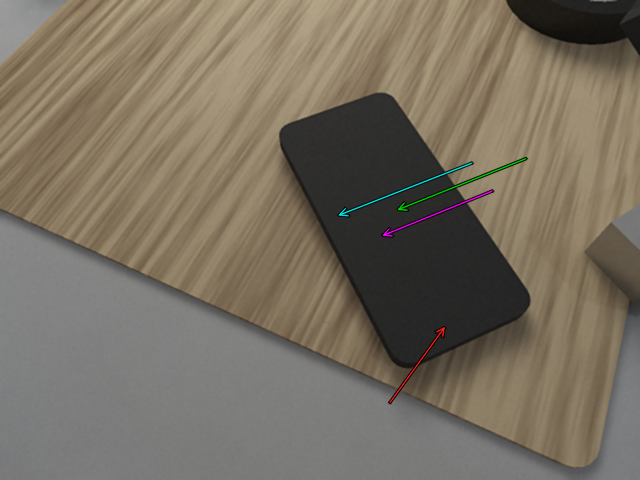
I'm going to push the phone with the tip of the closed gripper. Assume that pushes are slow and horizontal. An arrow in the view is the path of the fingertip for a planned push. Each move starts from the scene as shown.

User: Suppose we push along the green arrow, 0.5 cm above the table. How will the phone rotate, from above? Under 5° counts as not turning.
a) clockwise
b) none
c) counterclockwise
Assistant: b

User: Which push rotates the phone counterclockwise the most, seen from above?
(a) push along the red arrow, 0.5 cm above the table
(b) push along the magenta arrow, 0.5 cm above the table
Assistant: (a)
